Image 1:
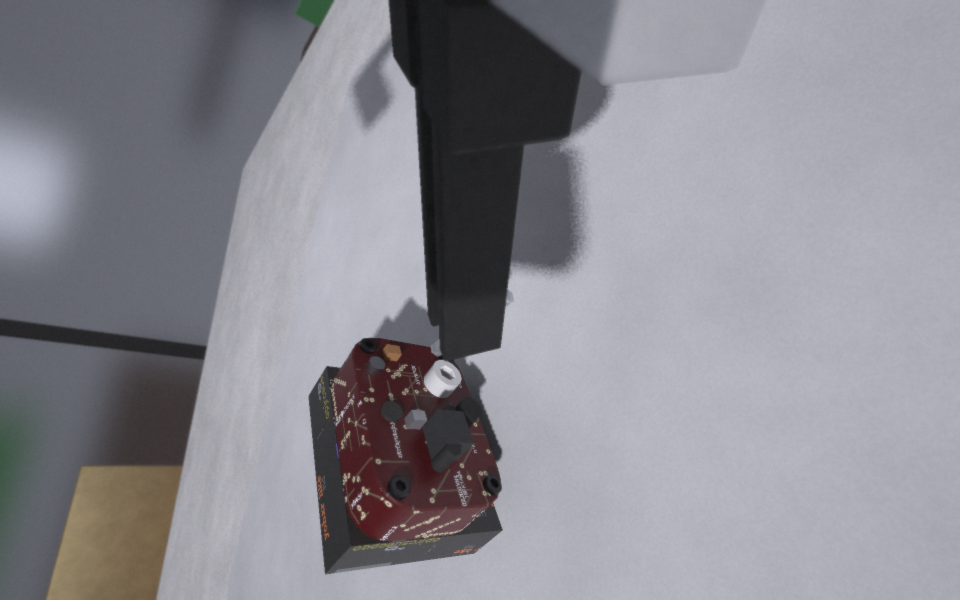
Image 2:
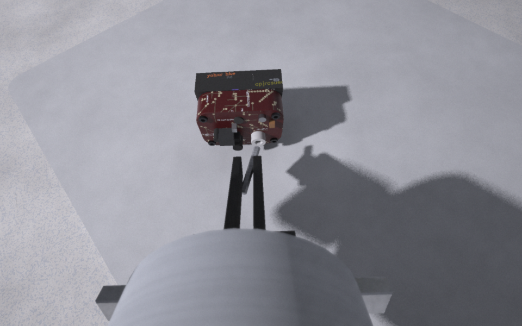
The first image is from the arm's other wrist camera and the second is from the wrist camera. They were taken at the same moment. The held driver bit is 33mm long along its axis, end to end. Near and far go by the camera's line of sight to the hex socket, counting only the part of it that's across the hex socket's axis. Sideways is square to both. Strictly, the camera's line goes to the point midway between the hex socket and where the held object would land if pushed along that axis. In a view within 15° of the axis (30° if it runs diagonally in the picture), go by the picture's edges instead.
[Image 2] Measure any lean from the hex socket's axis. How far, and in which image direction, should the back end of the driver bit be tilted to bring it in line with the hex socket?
17° to the right

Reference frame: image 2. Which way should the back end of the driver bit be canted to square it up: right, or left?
It should be canted right.

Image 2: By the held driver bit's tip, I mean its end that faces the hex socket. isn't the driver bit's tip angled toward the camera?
no

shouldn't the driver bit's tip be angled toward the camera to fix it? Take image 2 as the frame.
yes

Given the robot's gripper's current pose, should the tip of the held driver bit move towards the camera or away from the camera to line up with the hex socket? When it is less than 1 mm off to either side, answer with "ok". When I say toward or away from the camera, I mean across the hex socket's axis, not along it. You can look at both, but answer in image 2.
away

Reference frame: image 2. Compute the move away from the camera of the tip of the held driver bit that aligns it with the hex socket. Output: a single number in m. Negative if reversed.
0.0102
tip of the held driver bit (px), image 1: (436, 350)
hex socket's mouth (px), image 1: (447, 372)
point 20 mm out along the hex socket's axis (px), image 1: (482, 329)
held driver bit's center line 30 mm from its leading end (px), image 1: (501, 300)
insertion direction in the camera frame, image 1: [-0.53, 0.70, 0.47]
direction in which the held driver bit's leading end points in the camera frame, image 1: [-0.57, 0.48, 0.66]
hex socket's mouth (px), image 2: (258, 142)
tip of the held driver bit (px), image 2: (257, 147)
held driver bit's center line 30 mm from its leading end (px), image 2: (244, 189)
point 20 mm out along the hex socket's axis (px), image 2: (259, 168)
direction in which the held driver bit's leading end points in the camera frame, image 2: [0.26, -0.86, 0.44]
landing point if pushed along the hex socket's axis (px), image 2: (256, 134)
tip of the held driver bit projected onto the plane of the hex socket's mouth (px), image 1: (420, 371)
